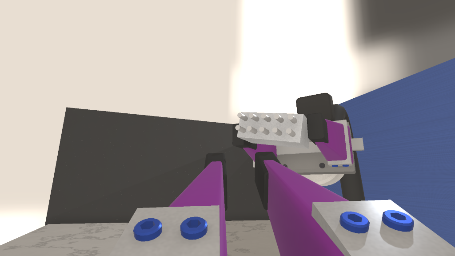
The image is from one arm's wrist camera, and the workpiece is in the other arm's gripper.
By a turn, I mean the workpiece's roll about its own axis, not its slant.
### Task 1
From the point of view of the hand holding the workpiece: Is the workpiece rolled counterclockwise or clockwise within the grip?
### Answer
Counterclockwise
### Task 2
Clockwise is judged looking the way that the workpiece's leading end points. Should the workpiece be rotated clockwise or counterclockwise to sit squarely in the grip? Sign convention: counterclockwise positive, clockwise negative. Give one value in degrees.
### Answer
-10
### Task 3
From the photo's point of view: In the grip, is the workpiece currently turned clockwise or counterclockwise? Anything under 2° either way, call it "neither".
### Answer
Clockwise
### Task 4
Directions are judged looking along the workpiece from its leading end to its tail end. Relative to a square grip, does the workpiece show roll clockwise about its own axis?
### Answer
Yes
